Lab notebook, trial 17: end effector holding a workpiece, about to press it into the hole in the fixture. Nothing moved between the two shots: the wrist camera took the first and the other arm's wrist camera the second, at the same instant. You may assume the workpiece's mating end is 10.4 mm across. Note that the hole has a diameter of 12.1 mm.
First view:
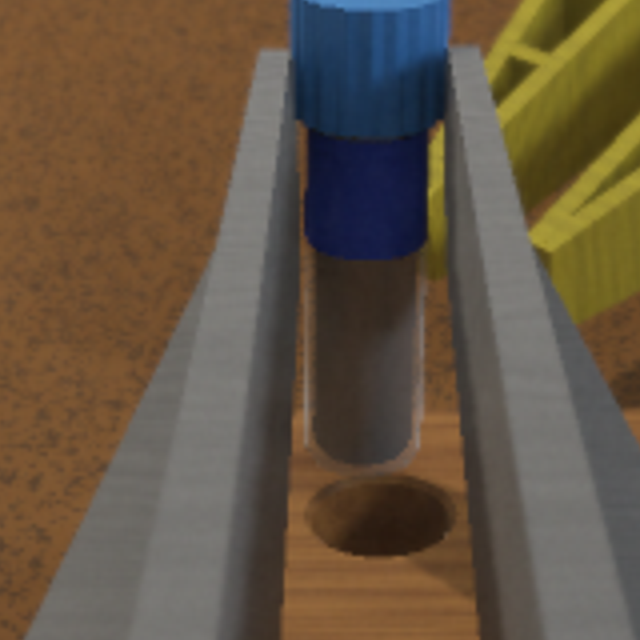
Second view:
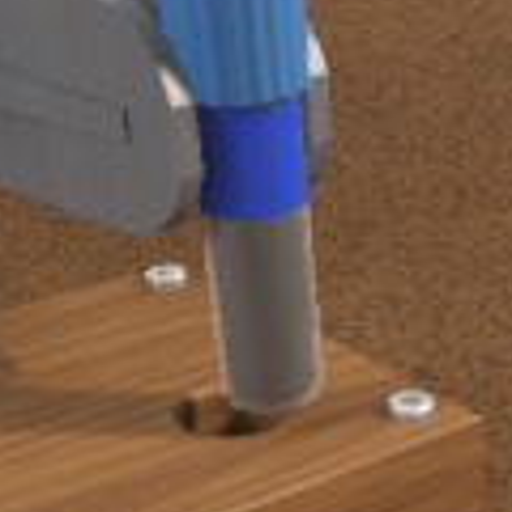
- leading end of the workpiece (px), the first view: (361, 450)
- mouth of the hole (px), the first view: (380, 513)
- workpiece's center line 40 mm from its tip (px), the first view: (369, 23)
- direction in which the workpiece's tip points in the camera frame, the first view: [-0.01, 0.93, 0.37]
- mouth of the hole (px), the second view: (235, 409)
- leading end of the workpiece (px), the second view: (274, 393)
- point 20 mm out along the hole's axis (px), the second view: (217, 230)
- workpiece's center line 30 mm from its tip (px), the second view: (243, 110)
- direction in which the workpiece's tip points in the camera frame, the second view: [0.03, 0.84, 0.55]
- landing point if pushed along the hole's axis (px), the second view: (276, 421)
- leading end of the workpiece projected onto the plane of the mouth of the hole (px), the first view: (362, 481)
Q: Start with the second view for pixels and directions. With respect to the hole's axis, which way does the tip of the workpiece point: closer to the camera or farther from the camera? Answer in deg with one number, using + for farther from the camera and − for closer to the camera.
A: 2
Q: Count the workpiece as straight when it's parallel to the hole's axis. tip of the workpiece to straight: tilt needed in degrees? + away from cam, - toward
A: -2°
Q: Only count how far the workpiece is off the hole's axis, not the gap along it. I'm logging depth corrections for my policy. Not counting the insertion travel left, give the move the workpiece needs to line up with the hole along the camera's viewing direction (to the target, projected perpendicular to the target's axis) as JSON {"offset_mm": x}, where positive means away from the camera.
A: {"offset_mm": 3.7}
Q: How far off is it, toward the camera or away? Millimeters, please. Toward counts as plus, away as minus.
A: +3.7 mm
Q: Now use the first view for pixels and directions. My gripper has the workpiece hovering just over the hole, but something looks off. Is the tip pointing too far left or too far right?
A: Too far left.
